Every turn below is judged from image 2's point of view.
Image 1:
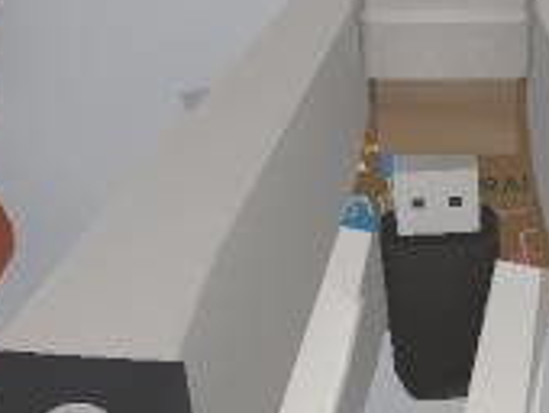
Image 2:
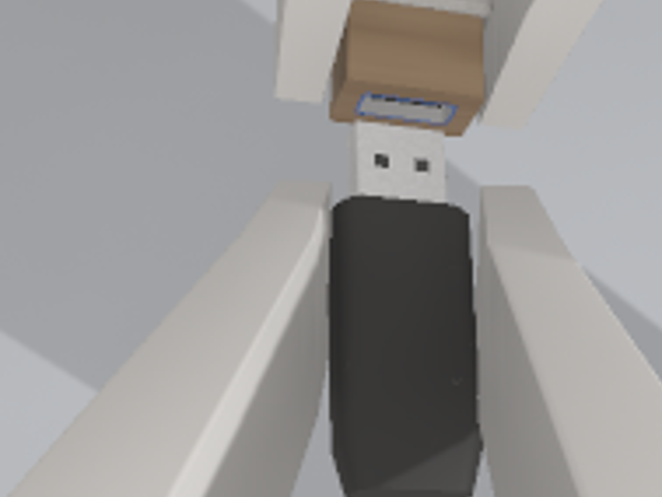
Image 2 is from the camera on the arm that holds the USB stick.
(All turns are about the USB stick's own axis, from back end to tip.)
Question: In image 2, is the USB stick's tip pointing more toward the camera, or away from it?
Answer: away
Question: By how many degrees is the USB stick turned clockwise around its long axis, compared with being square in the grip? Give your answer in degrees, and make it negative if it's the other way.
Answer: +17.9
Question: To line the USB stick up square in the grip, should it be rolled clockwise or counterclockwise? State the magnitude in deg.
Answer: counterclockwise, 17.9 degrees
